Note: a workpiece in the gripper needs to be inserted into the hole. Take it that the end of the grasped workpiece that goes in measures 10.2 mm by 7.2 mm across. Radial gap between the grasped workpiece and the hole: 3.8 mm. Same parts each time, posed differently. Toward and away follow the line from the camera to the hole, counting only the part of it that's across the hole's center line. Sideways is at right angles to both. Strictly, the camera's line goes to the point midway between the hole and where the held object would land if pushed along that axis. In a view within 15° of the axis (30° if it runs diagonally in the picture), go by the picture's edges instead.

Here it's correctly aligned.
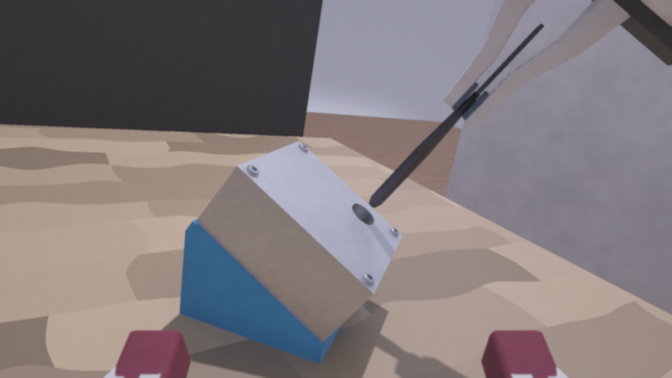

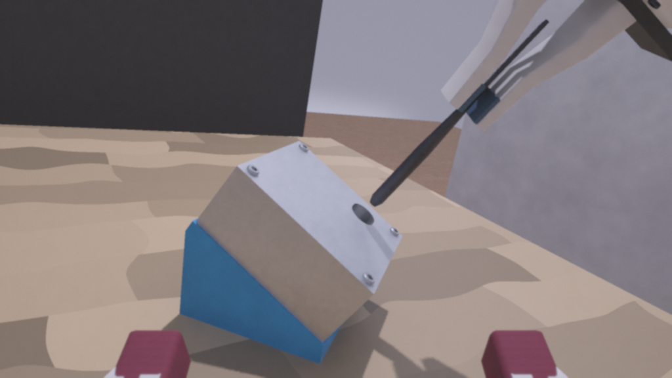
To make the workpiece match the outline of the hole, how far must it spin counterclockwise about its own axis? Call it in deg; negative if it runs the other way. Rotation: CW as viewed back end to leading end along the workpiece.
0
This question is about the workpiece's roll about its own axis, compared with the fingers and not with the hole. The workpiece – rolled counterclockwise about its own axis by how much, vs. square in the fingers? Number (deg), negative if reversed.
-26
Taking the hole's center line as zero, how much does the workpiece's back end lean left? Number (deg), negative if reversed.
0
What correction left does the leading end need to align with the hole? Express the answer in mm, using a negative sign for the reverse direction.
0
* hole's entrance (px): (363, 214)
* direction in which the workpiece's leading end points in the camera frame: [-0.61, 0.69, 0.39]

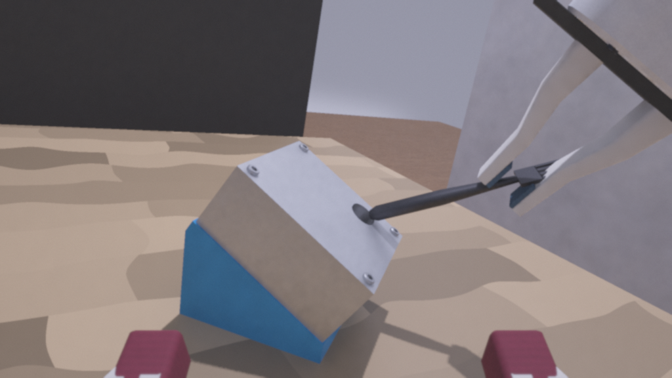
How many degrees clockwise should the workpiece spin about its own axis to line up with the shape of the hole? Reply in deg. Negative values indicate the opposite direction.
12
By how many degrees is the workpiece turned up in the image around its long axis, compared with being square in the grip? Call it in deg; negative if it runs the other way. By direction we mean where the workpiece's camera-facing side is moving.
-14
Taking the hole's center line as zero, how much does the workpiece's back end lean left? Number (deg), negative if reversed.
-32
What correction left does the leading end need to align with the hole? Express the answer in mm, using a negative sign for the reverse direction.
3
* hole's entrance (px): (363, 214)
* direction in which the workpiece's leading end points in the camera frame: [-0.93, 0.25, 0.26]
